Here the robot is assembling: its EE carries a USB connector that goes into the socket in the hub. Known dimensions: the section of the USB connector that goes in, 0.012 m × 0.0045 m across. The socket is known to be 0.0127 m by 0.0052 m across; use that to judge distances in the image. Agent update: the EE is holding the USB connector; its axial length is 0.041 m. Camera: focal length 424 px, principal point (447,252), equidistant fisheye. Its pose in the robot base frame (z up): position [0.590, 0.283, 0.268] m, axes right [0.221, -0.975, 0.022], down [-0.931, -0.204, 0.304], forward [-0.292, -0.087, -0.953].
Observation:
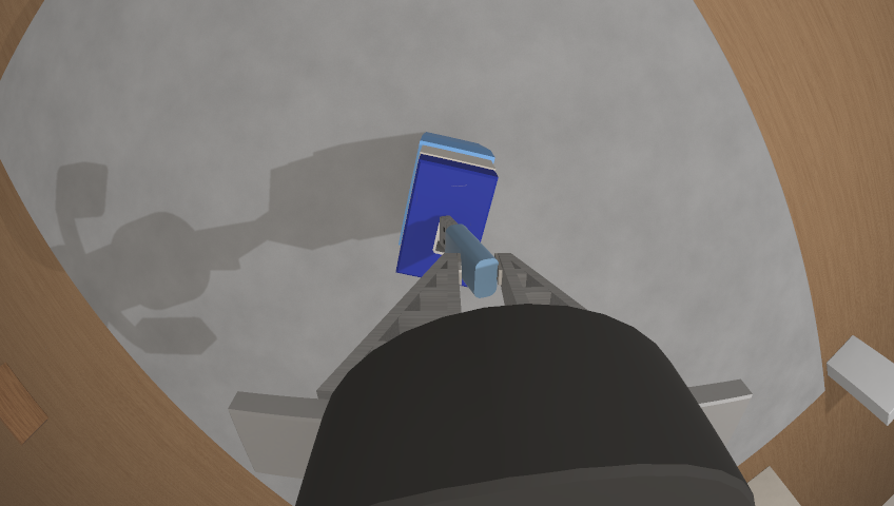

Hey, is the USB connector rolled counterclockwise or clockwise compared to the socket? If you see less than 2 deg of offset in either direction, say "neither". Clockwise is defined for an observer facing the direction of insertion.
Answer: counterclockwise

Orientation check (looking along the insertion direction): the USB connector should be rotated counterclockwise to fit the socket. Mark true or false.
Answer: False

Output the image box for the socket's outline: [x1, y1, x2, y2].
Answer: [435, 222, 454, 253]

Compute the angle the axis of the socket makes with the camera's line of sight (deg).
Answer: 21 deg

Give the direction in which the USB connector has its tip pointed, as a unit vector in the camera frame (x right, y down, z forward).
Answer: [-0.34, -0.44, 0.83]

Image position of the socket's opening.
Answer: (444,238)

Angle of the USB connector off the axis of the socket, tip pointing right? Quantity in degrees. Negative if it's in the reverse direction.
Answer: -20

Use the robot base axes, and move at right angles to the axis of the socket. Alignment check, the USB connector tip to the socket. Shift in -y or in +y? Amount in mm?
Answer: -y, 0.9 mm

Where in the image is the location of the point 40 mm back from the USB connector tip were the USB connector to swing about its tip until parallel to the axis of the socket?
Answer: (444,271)

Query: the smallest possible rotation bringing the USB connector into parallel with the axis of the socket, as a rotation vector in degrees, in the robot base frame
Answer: [-20, 0, -2]

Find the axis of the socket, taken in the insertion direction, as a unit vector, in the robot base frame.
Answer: [0.10, 0.00, -1.00]

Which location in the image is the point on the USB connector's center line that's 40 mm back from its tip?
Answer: (484,277)

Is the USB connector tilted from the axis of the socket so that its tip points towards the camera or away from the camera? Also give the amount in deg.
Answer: towards, 5 deg

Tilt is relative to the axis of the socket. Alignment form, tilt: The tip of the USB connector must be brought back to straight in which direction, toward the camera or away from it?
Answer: The tip must be brought back 5° away from the camera.

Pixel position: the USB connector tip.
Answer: (444,229)

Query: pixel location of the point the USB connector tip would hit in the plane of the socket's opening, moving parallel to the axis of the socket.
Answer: (444,228)

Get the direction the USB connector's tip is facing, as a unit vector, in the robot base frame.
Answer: [0.09, 0.34, -0.93]

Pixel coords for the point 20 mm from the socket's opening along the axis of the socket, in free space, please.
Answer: (444,257)

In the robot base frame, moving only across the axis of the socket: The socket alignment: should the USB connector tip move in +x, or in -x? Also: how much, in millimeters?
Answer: -x, 4.3 mm

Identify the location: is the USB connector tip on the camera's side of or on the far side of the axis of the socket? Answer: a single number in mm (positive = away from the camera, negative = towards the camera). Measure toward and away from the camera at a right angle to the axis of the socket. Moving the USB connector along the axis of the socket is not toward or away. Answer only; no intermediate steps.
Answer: -4.4

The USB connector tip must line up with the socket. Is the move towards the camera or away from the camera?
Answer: away

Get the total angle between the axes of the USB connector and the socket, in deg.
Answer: 20 deg
